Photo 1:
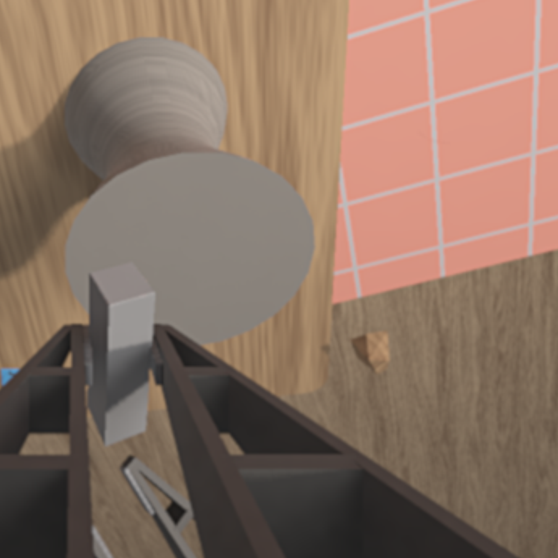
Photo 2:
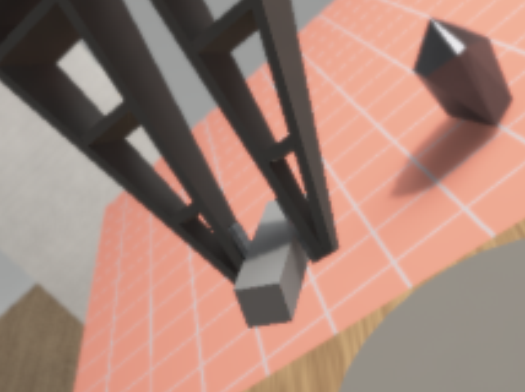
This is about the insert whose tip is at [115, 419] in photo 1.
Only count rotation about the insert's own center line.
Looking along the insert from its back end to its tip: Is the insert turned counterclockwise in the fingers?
Yes
